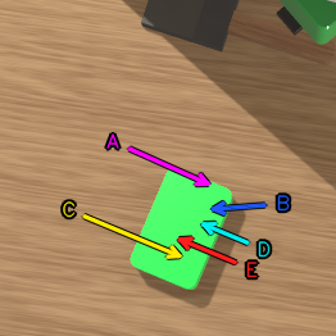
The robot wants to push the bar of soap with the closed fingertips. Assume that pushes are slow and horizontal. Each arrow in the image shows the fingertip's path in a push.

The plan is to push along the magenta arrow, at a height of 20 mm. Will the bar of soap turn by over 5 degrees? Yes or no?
Yes
